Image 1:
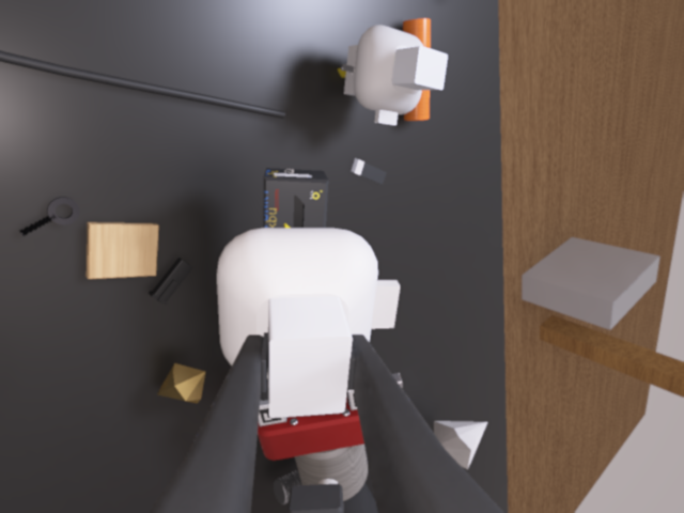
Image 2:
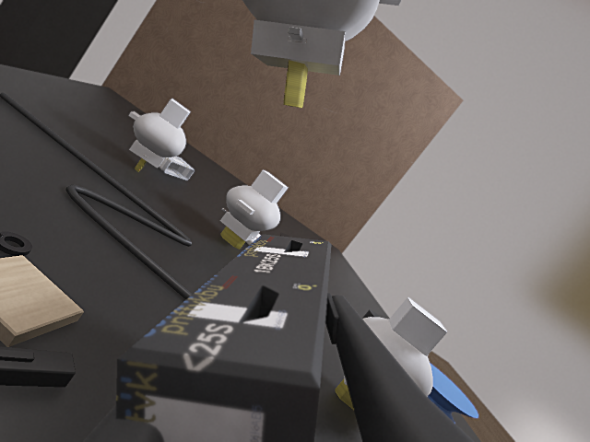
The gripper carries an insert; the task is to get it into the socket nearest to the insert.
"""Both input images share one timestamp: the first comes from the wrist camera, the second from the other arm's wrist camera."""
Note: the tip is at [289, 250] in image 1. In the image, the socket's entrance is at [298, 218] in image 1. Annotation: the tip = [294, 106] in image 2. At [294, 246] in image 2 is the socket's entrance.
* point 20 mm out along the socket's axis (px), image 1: [299, 229]
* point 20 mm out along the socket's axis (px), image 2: [298, 196]
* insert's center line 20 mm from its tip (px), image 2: [301, 49]
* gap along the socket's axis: 5.4 cm
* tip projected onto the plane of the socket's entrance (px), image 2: [282, 245]
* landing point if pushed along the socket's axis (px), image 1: [289, 218]
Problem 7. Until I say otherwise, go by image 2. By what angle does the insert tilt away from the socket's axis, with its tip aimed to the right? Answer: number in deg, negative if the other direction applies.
-3
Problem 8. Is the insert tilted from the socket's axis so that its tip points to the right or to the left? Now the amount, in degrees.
3° left
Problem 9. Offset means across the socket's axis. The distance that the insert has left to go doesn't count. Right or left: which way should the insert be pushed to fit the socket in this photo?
It should be pushed to the right.
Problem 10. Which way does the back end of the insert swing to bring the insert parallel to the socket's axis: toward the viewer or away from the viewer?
away
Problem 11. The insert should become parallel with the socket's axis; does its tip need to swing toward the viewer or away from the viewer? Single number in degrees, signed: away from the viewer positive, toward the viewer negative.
-8
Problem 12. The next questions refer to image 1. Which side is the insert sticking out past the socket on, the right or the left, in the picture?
left
